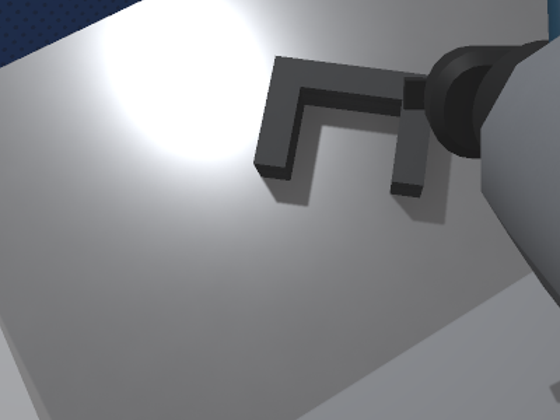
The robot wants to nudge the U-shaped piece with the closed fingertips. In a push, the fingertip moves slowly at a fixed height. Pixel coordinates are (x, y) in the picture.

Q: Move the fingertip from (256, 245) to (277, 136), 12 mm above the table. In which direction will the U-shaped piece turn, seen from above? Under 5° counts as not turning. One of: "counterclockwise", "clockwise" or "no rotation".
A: clockwise
